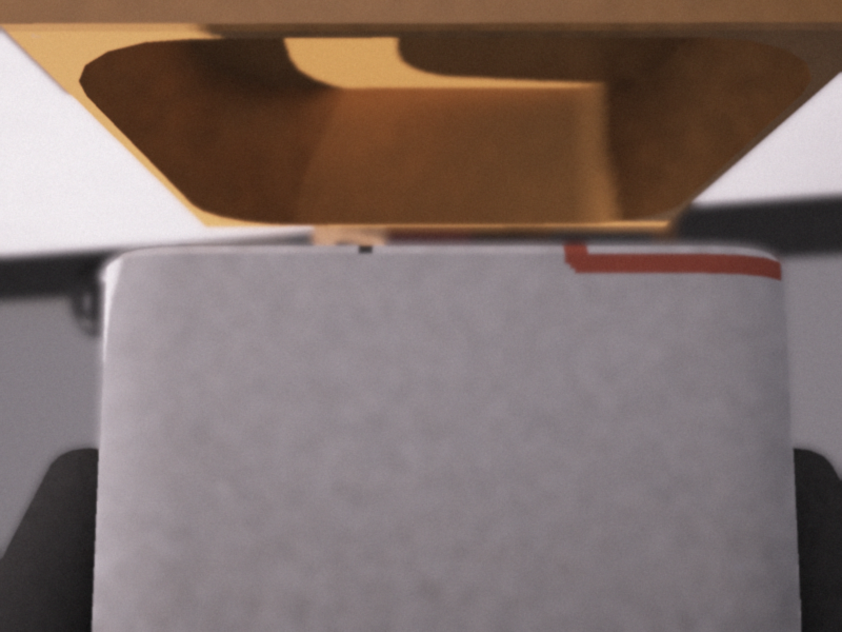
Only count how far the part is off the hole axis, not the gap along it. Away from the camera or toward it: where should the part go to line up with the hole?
Away from it
